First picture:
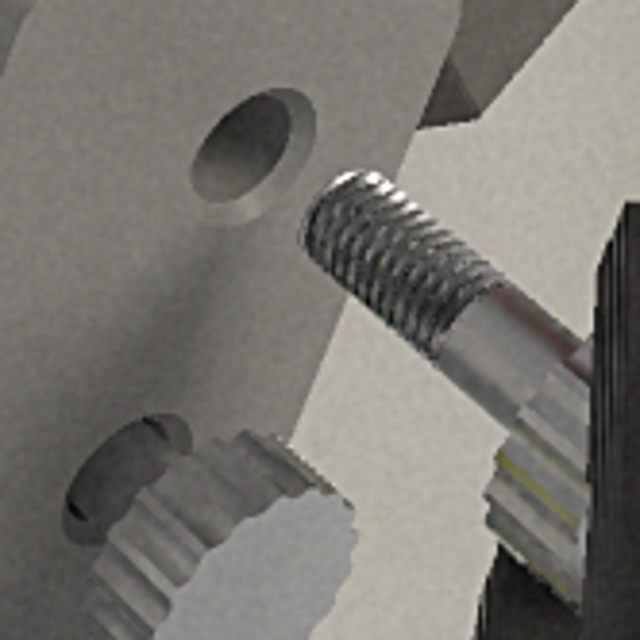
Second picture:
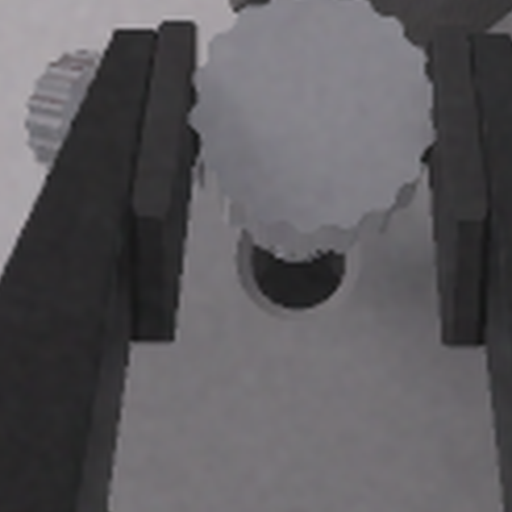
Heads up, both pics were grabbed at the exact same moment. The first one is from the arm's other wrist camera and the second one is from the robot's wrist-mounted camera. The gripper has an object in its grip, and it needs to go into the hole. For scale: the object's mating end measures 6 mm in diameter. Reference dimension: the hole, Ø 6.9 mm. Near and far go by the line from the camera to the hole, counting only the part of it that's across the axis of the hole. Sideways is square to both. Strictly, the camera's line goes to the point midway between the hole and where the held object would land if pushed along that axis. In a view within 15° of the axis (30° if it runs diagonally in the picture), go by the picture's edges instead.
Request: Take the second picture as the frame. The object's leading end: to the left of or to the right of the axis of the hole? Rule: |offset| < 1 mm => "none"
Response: none
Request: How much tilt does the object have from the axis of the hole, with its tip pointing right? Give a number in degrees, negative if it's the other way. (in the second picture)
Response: -2
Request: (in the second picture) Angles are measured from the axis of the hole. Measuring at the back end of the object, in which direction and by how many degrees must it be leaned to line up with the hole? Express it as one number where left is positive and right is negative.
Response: +2°
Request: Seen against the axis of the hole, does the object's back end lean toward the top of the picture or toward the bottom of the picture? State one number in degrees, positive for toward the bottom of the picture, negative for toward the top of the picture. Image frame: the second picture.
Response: 0
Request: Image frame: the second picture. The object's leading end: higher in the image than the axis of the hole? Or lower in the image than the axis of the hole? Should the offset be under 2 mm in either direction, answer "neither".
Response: neither
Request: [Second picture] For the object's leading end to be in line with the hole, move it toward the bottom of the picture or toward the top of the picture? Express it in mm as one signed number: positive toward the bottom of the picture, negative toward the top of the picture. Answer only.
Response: 1
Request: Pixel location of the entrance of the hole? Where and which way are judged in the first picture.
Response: (253, 158)
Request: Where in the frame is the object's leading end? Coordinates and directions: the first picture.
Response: (339, 211)
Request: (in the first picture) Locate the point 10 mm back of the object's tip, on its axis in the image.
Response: (462, 315)
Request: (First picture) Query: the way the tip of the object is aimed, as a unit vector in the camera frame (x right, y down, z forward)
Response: [-0.71, -0.47, 0.52]
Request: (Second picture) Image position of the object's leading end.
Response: (297, 219)
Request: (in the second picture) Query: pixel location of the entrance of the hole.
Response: (298, 256)
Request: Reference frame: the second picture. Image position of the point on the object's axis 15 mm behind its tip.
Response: (306, 157)
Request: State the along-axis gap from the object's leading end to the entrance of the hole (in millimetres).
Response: 6 mm
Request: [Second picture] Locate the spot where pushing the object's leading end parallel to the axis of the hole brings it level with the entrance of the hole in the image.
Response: (297, 241)
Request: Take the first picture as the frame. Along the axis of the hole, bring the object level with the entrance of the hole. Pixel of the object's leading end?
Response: (267, 154)
